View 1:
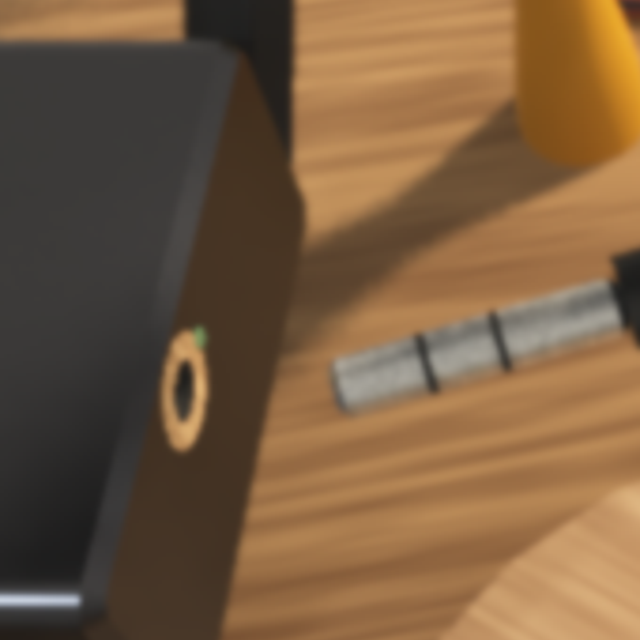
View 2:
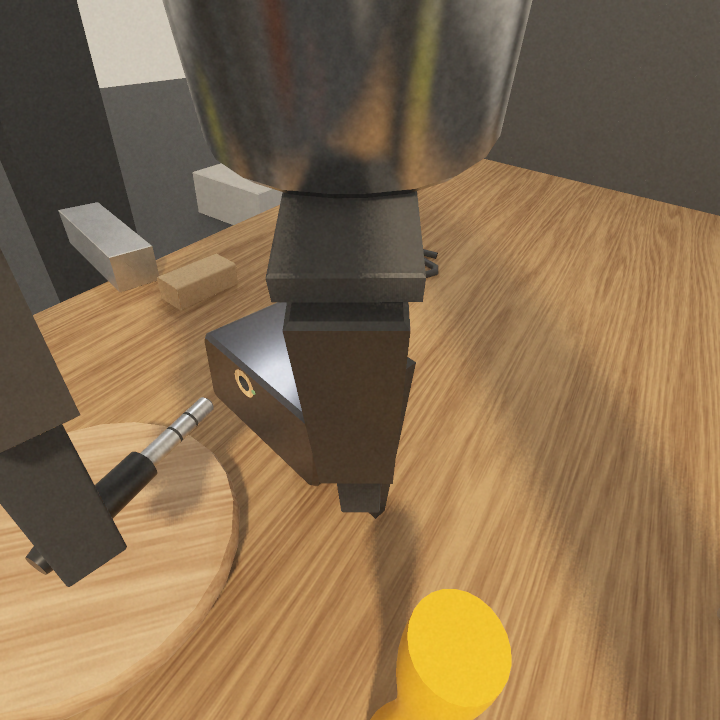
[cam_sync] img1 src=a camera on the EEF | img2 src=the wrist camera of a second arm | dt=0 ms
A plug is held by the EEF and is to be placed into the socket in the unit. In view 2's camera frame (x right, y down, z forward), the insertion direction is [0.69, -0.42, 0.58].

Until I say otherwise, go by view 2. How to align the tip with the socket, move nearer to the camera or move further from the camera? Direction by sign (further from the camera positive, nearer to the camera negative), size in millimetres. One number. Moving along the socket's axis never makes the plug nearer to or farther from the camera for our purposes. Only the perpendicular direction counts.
0
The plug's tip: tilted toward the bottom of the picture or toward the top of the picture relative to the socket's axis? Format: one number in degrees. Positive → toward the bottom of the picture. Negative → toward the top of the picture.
-14
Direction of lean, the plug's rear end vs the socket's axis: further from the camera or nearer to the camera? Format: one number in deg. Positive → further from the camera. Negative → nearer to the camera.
-14
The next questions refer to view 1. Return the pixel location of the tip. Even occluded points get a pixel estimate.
[334, 391]
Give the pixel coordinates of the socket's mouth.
[184, 390]
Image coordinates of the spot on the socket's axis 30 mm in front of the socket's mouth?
[482, 391]
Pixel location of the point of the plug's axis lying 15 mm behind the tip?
[481, 347]
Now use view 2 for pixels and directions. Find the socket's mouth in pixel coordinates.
[244, 383]
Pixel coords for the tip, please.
[208, 402]
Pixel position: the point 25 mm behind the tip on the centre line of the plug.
[155, 452]
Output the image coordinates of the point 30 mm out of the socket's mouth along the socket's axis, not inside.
[168, 424]
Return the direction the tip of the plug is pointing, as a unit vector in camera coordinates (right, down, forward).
[0.41, -0.56, 0.72]
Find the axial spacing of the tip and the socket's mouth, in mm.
15
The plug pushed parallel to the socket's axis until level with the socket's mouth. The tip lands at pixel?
[244, 383]
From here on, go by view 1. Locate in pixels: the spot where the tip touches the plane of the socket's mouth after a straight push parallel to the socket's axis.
[184, 390]
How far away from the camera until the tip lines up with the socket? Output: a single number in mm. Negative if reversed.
0
